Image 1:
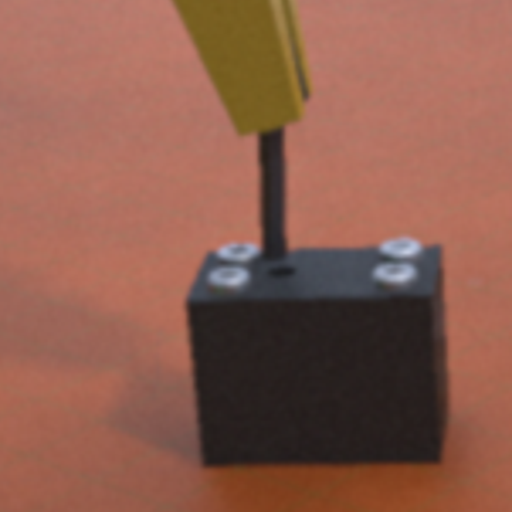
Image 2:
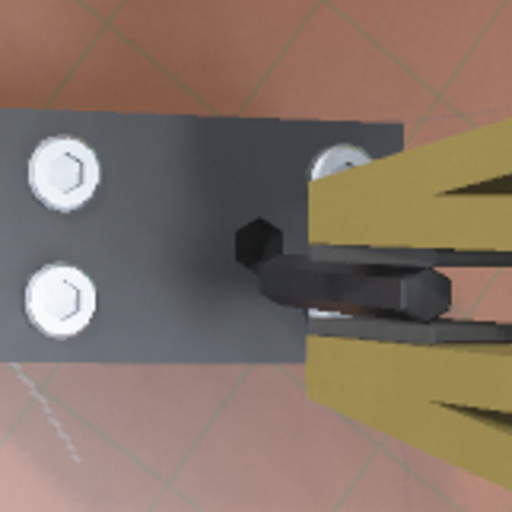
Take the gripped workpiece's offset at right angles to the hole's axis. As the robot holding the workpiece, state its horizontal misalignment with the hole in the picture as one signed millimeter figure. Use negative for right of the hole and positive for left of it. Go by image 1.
+0.8 mm
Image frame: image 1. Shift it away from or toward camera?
Toward
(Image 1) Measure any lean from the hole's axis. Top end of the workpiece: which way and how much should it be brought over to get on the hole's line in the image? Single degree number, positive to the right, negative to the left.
-3°
